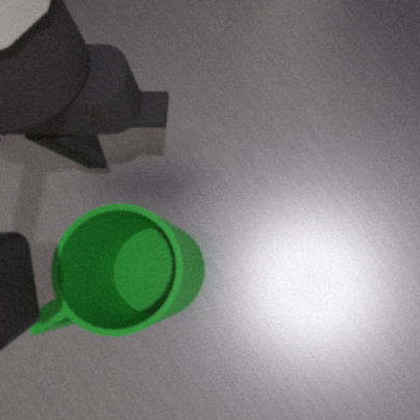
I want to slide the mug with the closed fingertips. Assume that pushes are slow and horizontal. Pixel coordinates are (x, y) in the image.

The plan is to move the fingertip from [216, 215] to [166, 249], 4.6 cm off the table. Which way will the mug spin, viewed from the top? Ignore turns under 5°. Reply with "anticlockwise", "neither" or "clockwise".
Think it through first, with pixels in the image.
In the image, it goes mostly left.
The center of mass is at [135, 274]. Projected to the push's height, it's at [130, 274].
The push's line passes through the center of mass.
Pushing left, through the center of mass, slides it with almost no turn.
Answer: neither
